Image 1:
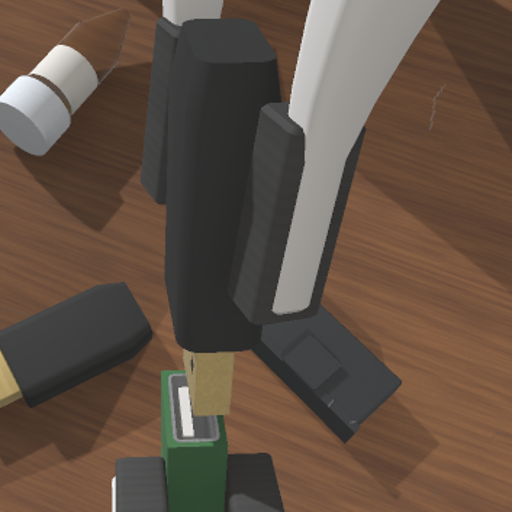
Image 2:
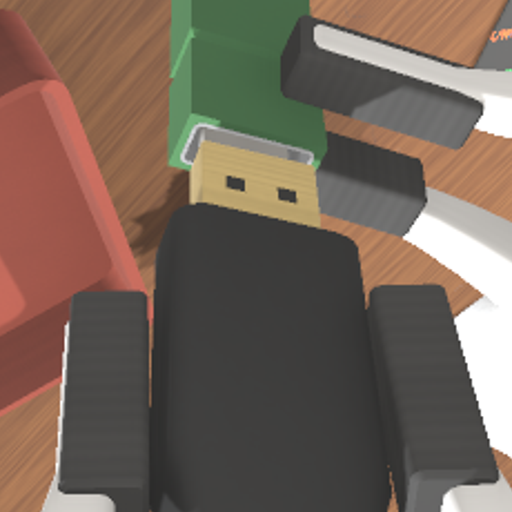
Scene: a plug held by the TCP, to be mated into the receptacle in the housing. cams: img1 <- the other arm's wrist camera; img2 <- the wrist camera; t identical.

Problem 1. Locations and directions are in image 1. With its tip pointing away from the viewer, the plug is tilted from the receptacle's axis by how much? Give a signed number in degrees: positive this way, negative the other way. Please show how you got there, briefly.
Tip at (205, 385)
30 mm back along its center line: (218, 174)
If it were straight, that would be at (213, 175)
The difference has a component of 1.5 px away from the viewer
At about 4.08 px/mm, that's 1.5 / 4.08 = 0.4 mm
Its tail end leans asin(0.4 / 30) = 1° that way, so its tip points toward the viewer
Final answer: -1
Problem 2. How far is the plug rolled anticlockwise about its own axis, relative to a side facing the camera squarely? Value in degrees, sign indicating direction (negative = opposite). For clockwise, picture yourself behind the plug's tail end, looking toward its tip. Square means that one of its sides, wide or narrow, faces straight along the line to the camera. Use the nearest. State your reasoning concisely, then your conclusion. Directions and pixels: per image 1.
Across its tip, its midline runs from (187, 386) to (222, 385)
Square to the camera, that would run from (187, 384) to (222, 386)
So it's rolled about 10° anticlockwise
Final answer: 10
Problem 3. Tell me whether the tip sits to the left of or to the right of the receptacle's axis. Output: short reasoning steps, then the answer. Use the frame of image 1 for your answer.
Tip at (205, 385), receptacle at (192, 406)
Gap along the axis ≈ 3.3 mm
Pushed straight in, it lands at (204, 404)
Its miss has a component of 11.6 px to the right
Scale that way ≈ 7.62 px/mm
Offset = 11.6 / 7.62 = 1.5 mm
Final answer: Right
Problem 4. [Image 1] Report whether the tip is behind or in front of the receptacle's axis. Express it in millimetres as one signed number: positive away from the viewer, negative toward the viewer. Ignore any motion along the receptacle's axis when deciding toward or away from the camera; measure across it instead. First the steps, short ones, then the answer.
Image 1: tip at (205, 385), receptacle at (192, 406)
Image 2: tip at (252, 167), receptacle at (247, 157)
Let g be the gap along the axis, d the offset away from image 1's camera, and s the offset to the right in image 1
s ≈ 1.5 mm
In image 1 it looks 2.7 mm out along the axis: 0.75 g + 0.67 d - 0.01 s = 2.7
In image 2 it looks 1.1 mm out along the axis: 0.67 g - 0.36 d - 0.65 s = 1.1
Solving: g = 3.3 mm, d = 0.4 mm
Final answer: 0.4
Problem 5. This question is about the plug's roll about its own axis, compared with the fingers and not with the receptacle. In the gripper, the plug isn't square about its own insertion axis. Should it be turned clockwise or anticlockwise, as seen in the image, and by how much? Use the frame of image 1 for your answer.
anticlockwise, 17°
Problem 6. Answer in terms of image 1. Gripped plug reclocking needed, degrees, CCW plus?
+17°
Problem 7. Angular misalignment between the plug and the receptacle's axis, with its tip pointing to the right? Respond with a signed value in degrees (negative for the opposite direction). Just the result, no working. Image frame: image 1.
-1
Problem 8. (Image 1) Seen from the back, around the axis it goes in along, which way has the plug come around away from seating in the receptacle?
Counterclockwise
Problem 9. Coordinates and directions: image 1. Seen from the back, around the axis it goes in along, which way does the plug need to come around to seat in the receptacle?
Clockwise
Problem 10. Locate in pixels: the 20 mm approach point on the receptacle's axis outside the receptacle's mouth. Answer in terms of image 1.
(196, 279)
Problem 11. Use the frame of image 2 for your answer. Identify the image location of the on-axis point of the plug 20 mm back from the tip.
(259, 315)
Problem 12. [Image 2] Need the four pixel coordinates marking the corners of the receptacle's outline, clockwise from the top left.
(198, 125), (311, 154), (294, 187), (183, 159)
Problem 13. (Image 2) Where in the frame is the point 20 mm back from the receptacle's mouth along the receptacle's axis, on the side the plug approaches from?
(254, 301)
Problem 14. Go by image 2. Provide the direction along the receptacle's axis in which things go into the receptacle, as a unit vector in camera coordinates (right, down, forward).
[0.01, -0.61, 0.79]
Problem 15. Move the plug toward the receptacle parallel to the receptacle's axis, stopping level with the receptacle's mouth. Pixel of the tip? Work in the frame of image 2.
(251, 146)
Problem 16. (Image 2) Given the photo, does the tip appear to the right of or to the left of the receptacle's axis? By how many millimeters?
0.5 mm right
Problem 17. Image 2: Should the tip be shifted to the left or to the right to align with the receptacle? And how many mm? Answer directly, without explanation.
0.5 mm left
